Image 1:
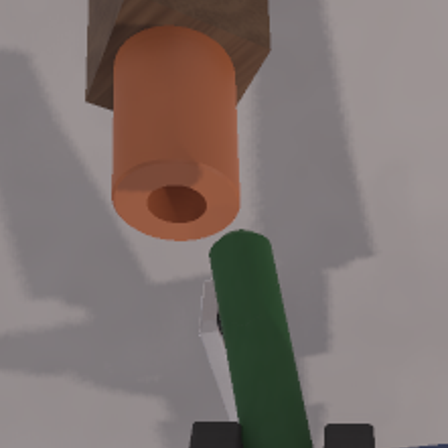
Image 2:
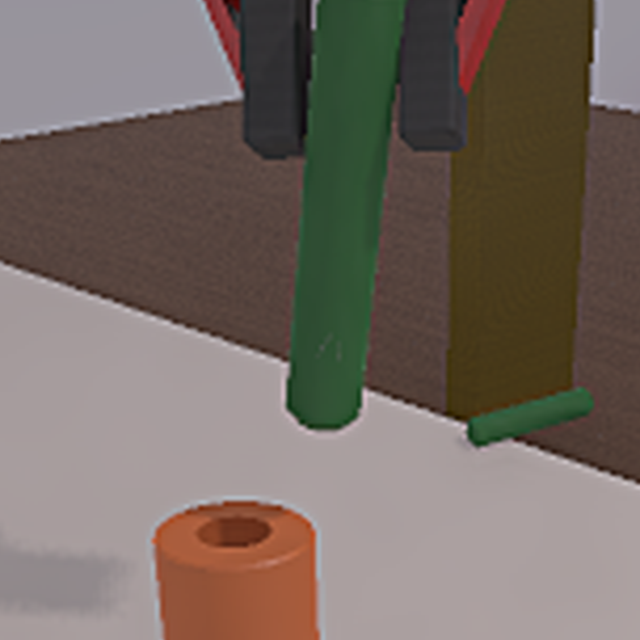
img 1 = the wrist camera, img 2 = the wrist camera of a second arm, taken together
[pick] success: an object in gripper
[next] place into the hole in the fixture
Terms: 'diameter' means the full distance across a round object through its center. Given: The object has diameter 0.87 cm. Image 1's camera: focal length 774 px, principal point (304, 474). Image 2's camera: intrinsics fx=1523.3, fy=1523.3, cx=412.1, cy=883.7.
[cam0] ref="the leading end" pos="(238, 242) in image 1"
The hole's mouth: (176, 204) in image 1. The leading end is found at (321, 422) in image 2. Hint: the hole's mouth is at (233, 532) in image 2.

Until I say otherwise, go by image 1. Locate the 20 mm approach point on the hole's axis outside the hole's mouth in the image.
(178, 324)
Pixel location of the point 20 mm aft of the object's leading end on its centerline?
(263, 372)
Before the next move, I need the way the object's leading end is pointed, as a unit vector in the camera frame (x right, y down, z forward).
[-0.19, -0.93, 0.31]
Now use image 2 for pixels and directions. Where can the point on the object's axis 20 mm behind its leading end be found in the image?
(338, 242)
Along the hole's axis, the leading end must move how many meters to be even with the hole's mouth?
0.0115 m
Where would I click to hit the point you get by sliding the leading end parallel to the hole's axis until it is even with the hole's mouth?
(324, 516)
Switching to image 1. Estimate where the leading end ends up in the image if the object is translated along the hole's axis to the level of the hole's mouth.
(235, 172)
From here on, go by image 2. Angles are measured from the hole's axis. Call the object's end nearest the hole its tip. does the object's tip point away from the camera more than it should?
yes
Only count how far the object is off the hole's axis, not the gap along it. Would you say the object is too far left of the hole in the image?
No
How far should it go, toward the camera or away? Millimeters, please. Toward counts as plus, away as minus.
+3.4 mm
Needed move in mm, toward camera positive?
3.4 mm
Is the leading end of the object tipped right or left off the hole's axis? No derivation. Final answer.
Left
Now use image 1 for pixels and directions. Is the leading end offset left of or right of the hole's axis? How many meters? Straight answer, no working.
Right, 0.0086 m
